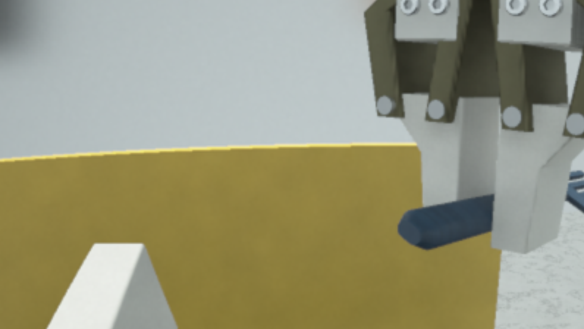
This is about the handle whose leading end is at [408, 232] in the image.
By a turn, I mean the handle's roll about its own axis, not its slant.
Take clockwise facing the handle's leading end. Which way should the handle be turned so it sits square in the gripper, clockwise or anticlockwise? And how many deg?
26.1° anticlockwise
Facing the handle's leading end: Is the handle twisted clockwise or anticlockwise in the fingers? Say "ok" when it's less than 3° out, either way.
clockwise
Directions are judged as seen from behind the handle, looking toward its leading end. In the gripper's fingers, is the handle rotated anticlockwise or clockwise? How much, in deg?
26.1° anticlockwise
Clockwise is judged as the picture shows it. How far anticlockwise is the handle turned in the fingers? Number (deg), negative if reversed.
-26.1
